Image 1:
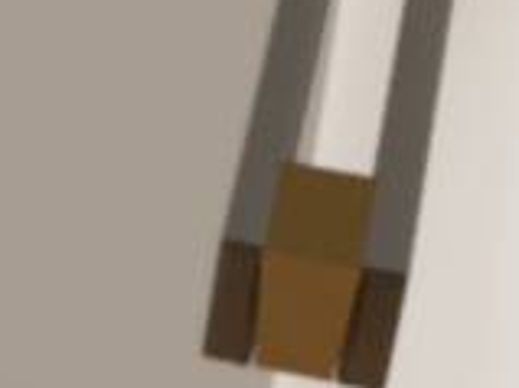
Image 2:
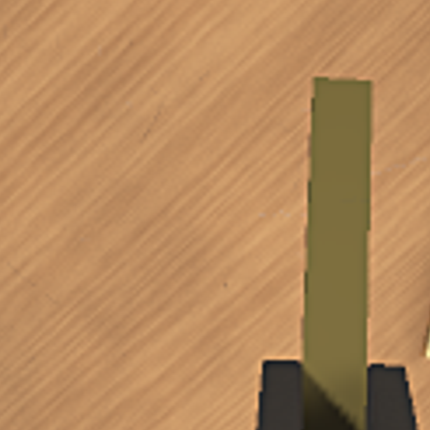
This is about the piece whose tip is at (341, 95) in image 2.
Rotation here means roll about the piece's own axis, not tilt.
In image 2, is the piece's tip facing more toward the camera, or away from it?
away

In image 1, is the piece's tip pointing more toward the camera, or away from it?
toward
